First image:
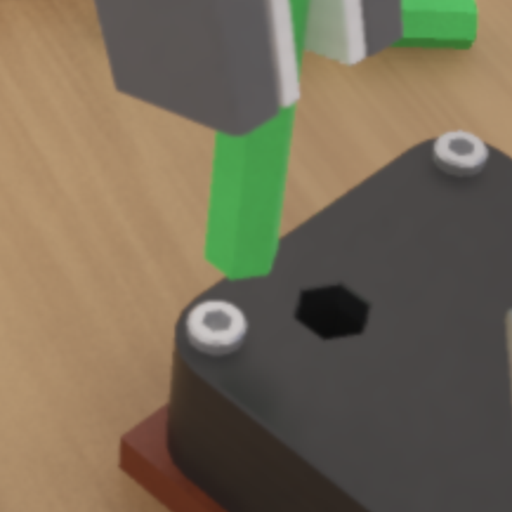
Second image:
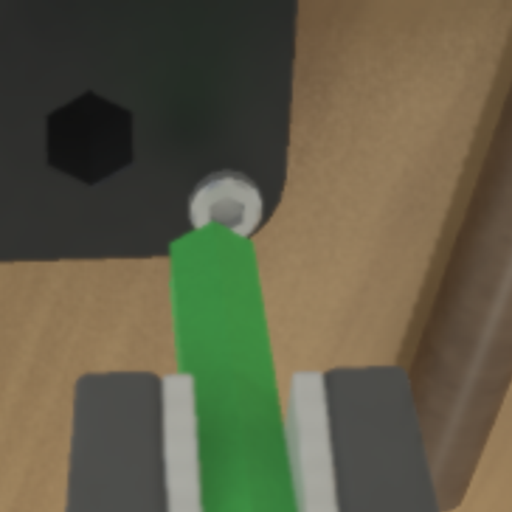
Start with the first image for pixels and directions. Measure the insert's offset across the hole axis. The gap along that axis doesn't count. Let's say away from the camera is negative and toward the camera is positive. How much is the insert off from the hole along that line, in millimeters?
+5 mm
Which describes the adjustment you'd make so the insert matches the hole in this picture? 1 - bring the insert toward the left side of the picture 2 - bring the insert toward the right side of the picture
2
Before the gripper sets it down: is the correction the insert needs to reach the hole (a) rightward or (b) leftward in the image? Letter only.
a
